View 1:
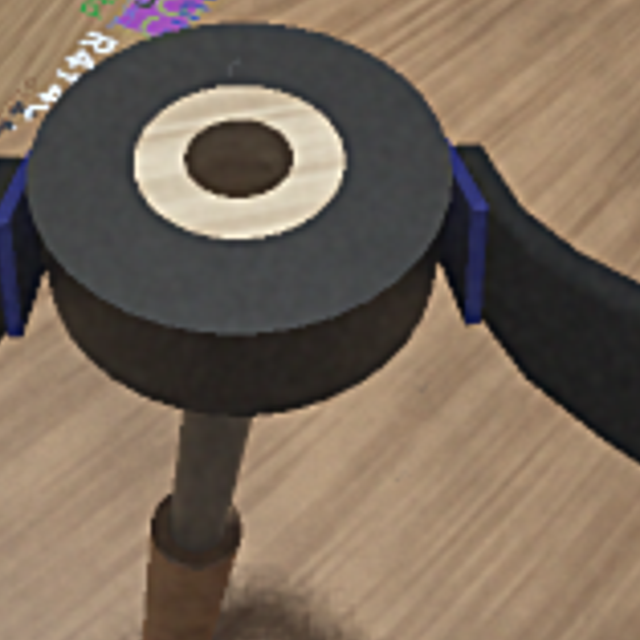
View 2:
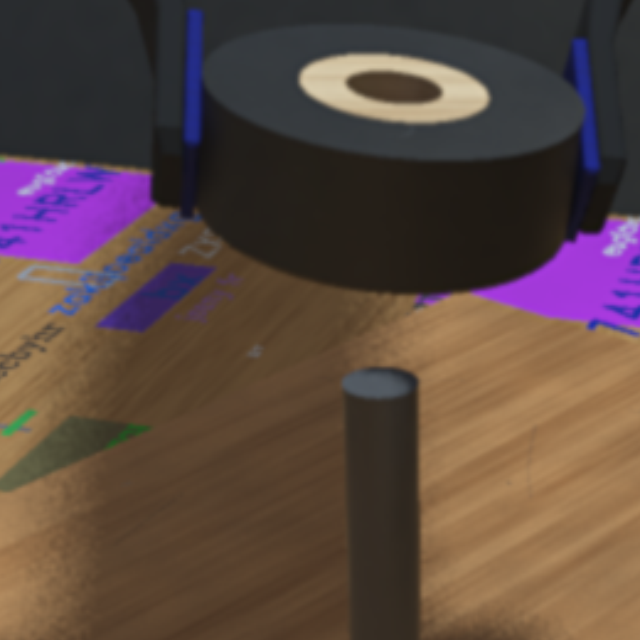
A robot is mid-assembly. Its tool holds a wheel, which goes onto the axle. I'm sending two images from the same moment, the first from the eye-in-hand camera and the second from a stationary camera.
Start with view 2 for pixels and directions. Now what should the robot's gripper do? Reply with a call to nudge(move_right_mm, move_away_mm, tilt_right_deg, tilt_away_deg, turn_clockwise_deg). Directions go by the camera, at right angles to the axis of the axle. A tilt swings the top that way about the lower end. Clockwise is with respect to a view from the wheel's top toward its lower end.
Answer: nudge(-0.3, 2.6, -7, 3, 0)
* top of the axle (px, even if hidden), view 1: (225, 370)
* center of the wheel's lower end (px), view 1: (241, 253)
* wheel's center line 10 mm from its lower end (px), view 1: (239, 187)
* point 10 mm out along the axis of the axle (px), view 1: (233, 325)
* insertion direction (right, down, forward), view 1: [-0.12, 0.68, 0.72]
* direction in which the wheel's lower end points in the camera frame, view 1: [0.00, 0.73, 0.68]
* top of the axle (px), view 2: (380, 382)
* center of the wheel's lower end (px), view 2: (379, 219)
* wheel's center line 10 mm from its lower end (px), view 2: (390, 125)
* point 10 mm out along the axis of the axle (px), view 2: (378, 295)
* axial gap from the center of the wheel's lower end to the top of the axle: 19.4 mm
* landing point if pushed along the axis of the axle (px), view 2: (383, 391)
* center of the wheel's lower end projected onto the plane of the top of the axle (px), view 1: (224, 349)
